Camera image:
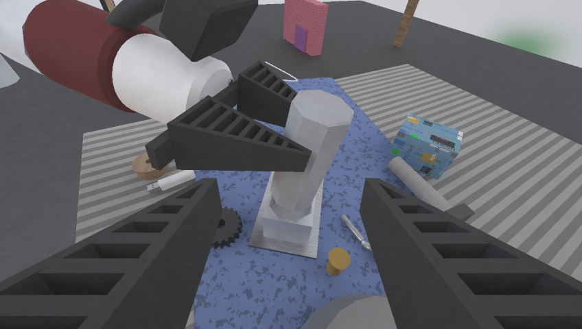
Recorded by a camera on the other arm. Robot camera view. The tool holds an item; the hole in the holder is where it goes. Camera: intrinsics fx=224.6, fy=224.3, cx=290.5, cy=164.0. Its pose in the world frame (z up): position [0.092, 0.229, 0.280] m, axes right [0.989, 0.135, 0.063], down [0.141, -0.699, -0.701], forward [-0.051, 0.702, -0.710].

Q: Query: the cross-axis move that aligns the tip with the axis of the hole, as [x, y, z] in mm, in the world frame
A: [0.1, 0.5, 0.0]
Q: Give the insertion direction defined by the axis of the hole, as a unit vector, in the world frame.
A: [0.00, 0.00, -1.00]
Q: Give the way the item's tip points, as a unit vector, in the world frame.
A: [-0.15, -0.01, -0.99]
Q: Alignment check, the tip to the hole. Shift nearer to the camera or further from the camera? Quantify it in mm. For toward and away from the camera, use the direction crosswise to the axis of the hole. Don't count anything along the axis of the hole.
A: further, 0.5 mm
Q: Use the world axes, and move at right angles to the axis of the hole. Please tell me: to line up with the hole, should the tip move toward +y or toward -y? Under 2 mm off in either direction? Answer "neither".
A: neither
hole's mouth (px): (291, 201)
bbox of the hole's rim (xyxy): [270, 185, 312, 220]
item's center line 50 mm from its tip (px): (306, 153)
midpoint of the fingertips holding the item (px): (316, 143)
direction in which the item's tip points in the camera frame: [-0.21, 0.68, 0.70]
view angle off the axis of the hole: 35°
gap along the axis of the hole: 14.3 mm
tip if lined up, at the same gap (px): (292, 192)
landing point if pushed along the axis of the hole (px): (291, 202)
